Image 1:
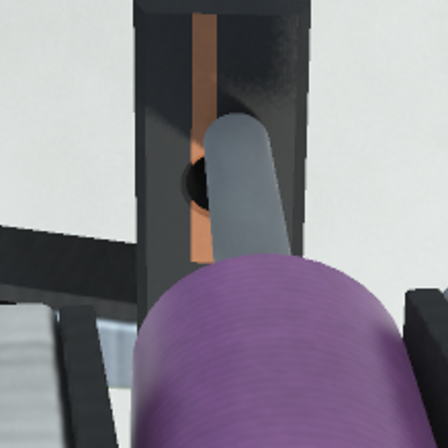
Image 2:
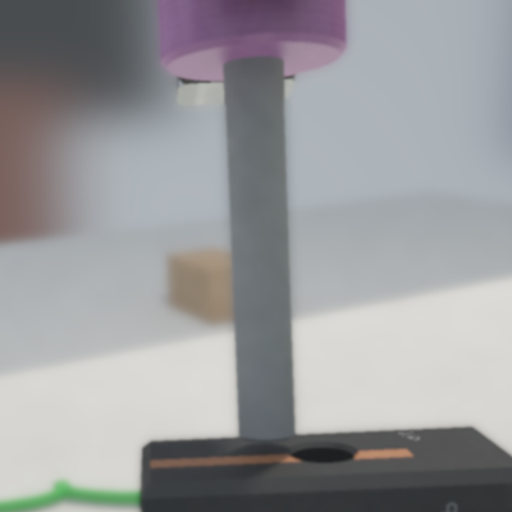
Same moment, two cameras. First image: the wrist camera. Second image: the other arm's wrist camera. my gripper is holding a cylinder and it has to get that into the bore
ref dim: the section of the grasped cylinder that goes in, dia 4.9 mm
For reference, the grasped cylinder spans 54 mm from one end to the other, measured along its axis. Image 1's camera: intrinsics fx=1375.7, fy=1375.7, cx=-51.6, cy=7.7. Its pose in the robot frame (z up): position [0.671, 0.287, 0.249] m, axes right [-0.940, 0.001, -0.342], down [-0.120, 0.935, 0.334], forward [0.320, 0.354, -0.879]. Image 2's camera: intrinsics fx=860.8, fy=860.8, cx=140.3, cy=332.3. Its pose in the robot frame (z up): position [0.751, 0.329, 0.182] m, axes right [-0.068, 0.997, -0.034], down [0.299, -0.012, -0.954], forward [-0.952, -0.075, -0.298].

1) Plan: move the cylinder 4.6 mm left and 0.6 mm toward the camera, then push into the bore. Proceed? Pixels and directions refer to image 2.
No. That move goes the wrong way. Tilt the cylinder's tail end 4° toward the camera, pivoting on its tip. Shift the cylinder 4.6 mm right and 0.6 mm toward the camera. Then guide it straight in.
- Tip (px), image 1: (236, 141)
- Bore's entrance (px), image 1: (218, 185)
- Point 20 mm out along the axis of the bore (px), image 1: (209, 320)
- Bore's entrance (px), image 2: (322, 452)
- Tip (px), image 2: (267, 436)
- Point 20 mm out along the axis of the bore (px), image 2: (318, 209)
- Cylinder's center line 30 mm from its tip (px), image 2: (253, 74)
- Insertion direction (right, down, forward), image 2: [0.05, 0.99, 0.16]
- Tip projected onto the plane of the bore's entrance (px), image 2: (267, 449)
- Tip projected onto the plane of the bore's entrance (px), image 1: (236, 135)
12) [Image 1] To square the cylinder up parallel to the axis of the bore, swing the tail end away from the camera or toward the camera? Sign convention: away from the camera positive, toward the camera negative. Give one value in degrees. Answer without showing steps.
0
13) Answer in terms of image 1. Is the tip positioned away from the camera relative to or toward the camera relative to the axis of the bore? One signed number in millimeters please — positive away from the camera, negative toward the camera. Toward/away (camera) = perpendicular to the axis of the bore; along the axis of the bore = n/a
-4.5
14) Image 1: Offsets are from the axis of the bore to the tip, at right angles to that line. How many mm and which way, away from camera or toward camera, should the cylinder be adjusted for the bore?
4.5 mm away from the camera.
